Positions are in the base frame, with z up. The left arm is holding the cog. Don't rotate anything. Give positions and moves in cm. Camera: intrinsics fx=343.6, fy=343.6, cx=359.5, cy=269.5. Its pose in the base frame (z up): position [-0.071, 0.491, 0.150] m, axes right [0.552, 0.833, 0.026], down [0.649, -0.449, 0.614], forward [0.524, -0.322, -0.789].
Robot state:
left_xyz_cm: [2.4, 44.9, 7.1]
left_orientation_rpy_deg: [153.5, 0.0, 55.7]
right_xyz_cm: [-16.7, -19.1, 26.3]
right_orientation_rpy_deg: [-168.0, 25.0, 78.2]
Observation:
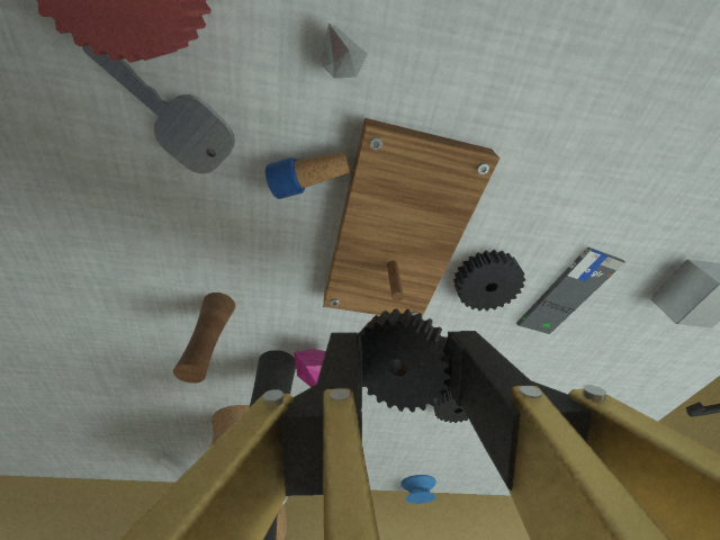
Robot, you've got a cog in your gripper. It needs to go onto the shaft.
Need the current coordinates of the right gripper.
[-16.7, -19.1, 26.3]
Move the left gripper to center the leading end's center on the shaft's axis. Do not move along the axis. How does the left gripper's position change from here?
[0.1, 0.0, 0.0]
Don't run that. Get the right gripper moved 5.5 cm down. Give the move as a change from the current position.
[0.0, 0.0, -5.5]
